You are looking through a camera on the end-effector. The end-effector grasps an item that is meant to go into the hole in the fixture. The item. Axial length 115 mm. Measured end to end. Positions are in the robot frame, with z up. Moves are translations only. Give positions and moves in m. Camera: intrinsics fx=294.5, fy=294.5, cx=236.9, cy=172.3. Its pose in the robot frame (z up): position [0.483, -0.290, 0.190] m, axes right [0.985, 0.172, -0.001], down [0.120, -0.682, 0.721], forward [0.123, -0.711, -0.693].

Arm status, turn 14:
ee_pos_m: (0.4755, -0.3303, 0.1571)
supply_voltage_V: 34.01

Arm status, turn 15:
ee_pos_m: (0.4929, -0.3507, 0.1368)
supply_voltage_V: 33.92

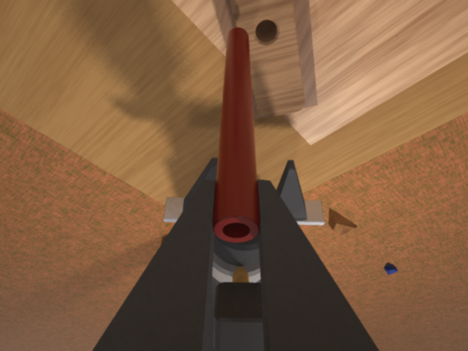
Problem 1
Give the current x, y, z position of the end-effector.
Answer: (0.4929, -0.3507, 0.1368)

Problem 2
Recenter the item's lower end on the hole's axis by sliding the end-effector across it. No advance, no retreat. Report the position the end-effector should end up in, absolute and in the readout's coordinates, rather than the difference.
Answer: (0.5079, -0.3483, 0.1368)
